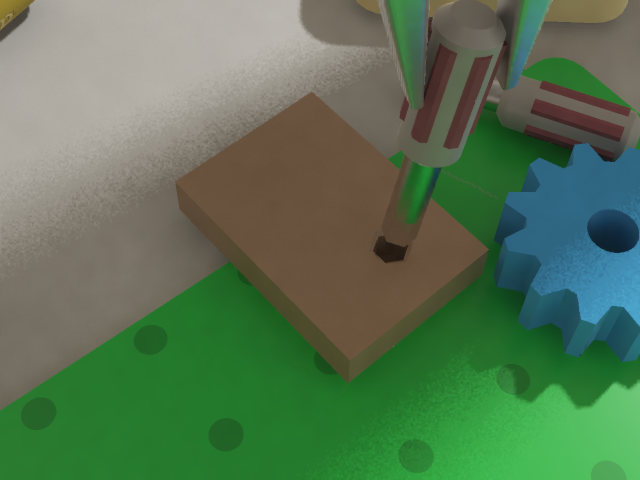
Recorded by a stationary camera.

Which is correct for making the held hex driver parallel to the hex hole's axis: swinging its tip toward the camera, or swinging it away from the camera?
Away
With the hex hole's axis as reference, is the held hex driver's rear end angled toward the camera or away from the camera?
Away
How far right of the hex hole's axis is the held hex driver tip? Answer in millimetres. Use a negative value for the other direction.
1.4
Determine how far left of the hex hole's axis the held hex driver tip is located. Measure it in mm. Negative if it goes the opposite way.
-1.4
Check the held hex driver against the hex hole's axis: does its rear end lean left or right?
Right
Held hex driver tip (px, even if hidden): (398, 234)
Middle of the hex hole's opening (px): (390, 246)
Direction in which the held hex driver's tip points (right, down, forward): [-0.17, 0.64, 0.75]
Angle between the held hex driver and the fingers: 12.6 degrees
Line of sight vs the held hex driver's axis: 42.7 degrees
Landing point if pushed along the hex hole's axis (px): (396, 246)
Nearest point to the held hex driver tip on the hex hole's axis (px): (392, 233)
